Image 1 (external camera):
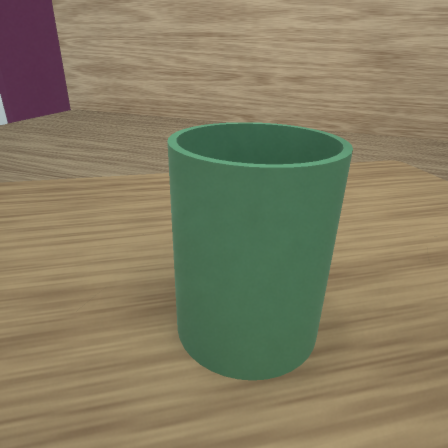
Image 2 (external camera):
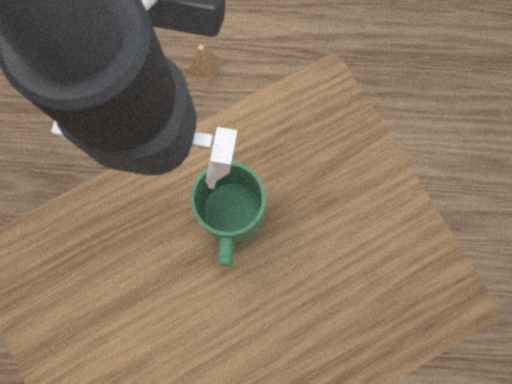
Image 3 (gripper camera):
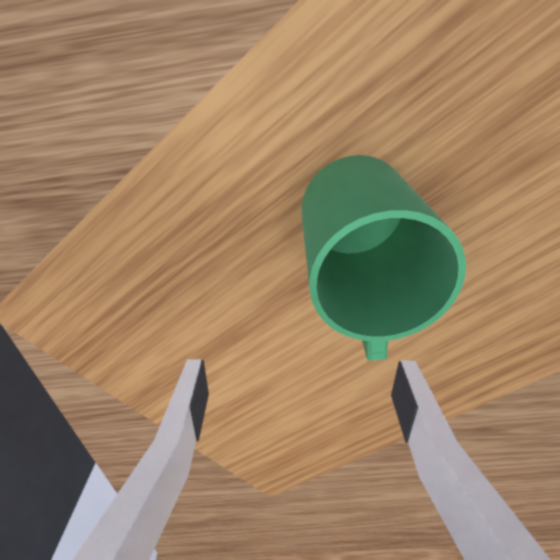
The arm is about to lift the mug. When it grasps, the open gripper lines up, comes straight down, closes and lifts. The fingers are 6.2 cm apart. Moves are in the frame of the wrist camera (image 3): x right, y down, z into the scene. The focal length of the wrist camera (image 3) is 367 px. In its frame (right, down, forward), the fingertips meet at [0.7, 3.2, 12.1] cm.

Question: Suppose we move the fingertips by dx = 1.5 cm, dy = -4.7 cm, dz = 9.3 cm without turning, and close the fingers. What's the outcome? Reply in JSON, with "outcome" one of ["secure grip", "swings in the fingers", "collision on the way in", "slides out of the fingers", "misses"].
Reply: {"outcome": "secure grip"}

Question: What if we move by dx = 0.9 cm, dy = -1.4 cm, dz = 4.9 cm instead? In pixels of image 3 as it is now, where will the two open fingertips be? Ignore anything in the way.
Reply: [246, 319] and [379, 319]

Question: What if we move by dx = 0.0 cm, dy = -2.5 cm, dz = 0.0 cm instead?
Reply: [206, 300] and [394, 301]

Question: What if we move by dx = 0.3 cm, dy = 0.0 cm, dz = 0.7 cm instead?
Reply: [218, 372] and [395, 373]

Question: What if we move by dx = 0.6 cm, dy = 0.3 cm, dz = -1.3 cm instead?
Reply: [219, 399] and [430, 400]
